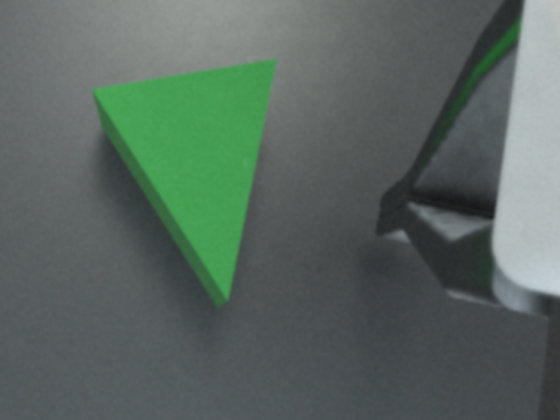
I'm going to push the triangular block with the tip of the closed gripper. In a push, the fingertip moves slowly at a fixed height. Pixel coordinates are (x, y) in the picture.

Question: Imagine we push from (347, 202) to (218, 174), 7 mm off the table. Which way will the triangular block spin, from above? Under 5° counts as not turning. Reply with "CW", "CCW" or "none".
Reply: none
